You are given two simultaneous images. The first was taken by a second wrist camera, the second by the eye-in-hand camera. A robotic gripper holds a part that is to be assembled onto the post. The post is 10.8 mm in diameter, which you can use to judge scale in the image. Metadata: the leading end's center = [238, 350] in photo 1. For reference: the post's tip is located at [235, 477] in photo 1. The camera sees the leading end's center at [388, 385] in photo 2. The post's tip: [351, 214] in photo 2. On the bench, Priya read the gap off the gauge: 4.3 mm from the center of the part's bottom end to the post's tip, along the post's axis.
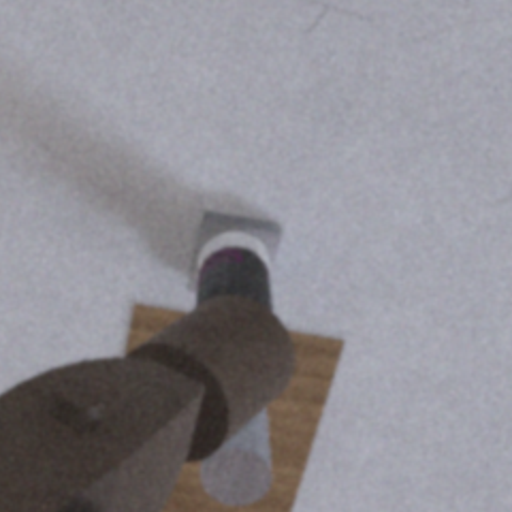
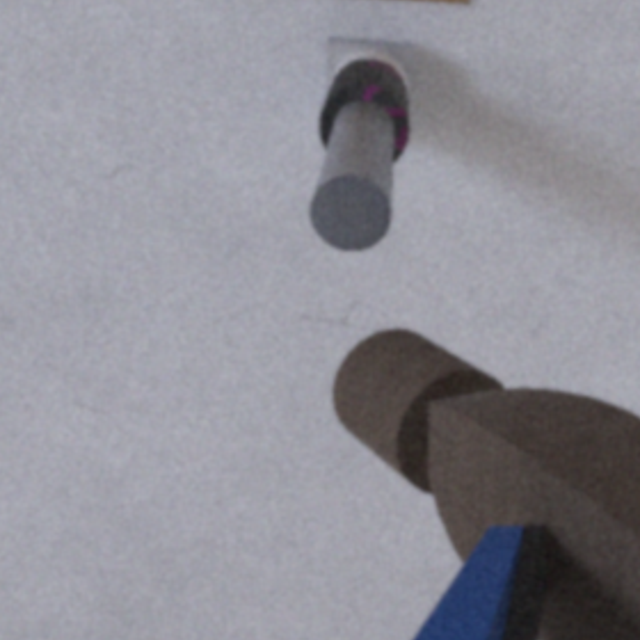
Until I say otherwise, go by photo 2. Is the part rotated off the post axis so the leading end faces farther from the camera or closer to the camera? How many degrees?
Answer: farther, 7 deg

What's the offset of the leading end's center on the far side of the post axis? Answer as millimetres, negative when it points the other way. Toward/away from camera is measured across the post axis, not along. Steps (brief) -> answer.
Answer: Photo 2: leading end at [388, 385], post at [351, 214]
Photo 1: leading end at [238, 350], post at [235, 477]
Let g be the gap along the axis, d the offset away from photo 2's camera, and s the offset to the right in photo 2
s ≈ 6.9 mm
In photo 2 it looks 23.1 mm out along the axis: 0.28 g + 0.96 d - 0.08 s = 23.1
In photo 1 it looks -18.4 mm out along the axis: 0.53 g - 0.81 d - 0.26 s = -18.4
Solving: g = 4.4 mm, d = 23.4 mm
Answer: 23.4

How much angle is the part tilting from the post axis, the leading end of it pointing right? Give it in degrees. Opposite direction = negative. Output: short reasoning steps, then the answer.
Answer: Leading end at [388, 385]
50 mm back along its center line: [598, 532]
If it were straight, that would be at [383, 607]
The difference has a component of 212.6 px right
At about 9.77 px/mm, that's 212.6 / 9.77 = 21.8 mm
Its tail end leans asin(21.8 / 50) = 26° that way, so its leading end points left
Answer: -26
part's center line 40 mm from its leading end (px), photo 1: [81, 471]
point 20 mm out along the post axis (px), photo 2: [343, 261]
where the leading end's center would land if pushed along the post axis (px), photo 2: [389, 372]
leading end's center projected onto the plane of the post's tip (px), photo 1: [238, 338]

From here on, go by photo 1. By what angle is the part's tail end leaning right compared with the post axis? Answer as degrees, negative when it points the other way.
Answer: -27
